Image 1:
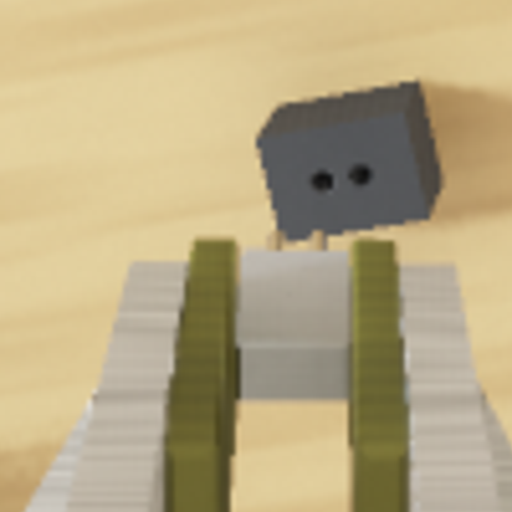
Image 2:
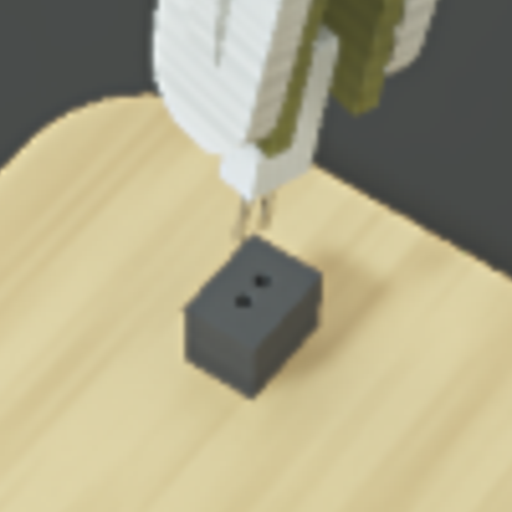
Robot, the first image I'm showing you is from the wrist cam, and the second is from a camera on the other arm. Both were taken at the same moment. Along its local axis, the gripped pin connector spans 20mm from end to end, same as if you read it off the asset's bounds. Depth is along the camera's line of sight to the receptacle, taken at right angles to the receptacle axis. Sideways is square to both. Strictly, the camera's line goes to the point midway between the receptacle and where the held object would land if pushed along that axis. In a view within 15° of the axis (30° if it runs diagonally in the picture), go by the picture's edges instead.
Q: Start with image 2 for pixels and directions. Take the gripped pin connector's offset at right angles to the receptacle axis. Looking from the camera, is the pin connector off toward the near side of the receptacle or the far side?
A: Near side

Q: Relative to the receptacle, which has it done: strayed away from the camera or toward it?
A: toward

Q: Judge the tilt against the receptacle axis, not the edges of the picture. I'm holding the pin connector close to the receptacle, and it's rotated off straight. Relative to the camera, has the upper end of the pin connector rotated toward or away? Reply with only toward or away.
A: away

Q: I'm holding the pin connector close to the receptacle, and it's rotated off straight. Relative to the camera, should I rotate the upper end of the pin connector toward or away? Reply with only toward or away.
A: toward

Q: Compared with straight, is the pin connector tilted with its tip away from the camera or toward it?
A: It's tilted with its tip toward the camera.

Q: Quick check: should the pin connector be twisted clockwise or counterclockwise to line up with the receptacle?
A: counterclockwise

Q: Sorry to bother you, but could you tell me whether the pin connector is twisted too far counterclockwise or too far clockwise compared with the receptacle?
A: Clockwise

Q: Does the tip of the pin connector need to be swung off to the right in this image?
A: Yes.

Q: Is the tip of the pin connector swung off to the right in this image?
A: No.

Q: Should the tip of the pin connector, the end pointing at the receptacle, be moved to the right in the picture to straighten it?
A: Yes
